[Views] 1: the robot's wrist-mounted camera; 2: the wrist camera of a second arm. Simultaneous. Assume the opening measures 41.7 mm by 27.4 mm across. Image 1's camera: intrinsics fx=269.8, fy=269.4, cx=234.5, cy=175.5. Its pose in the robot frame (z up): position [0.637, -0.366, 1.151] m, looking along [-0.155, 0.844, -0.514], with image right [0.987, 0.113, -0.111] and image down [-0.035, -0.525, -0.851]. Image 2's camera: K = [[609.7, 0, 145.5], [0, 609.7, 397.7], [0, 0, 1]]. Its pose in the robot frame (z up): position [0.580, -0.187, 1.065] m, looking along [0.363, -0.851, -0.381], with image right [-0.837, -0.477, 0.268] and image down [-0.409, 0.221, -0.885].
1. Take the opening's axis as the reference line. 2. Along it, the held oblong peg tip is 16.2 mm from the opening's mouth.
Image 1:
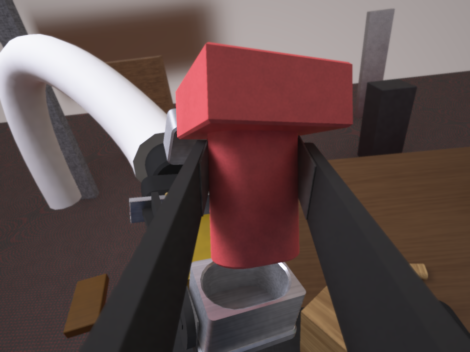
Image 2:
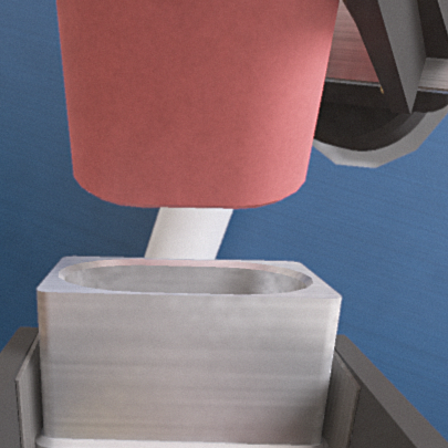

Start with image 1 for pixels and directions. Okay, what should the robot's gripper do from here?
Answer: Tilt the held oblong peg's rear end 12.6° right and 21.8° toward the camera, pivoting on its tip. Move the held oblong peg 2 mm left and 3 mm away from the camera. Then slide it straight in.

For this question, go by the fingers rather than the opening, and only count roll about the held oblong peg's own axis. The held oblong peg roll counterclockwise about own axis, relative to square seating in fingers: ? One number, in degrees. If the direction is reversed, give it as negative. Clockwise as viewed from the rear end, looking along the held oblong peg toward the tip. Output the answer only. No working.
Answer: 22.5
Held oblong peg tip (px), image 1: (255, 256)
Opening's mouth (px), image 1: (247, 277)
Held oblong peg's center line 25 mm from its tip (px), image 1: (254, 198)
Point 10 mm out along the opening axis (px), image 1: (250, 261)
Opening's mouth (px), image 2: (184, 274)
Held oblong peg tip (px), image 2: (188, 173)
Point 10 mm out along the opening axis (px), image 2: (187, 214)
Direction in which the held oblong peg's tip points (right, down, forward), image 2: [0.01, 0.68, 0.74]
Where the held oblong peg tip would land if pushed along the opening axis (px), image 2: (183, 270)
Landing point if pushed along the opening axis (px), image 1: (250, 283)
